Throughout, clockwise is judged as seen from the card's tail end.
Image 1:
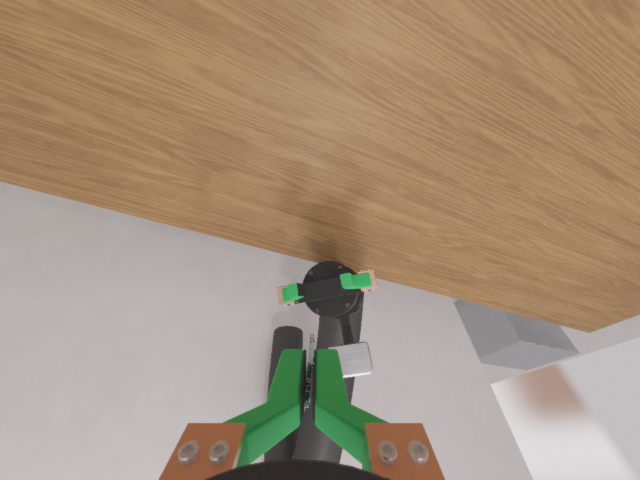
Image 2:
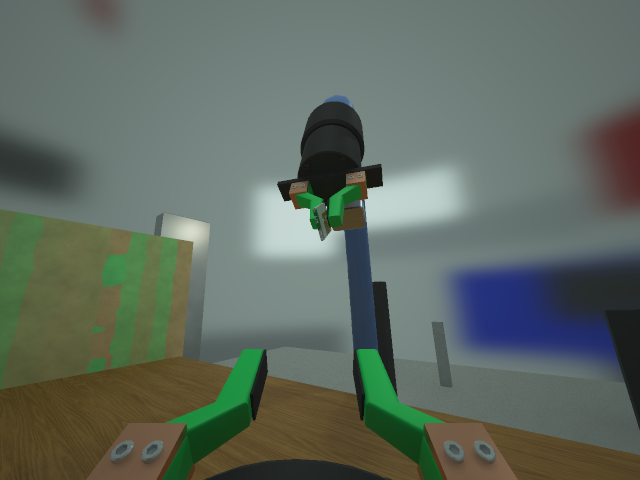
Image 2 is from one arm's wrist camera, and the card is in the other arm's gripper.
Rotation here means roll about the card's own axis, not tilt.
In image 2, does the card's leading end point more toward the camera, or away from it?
Toward
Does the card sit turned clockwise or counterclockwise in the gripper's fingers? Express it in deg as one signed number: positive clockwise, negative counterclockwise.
6
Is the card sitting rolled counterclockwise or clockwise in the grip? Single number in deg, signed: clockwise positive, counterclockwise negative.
6
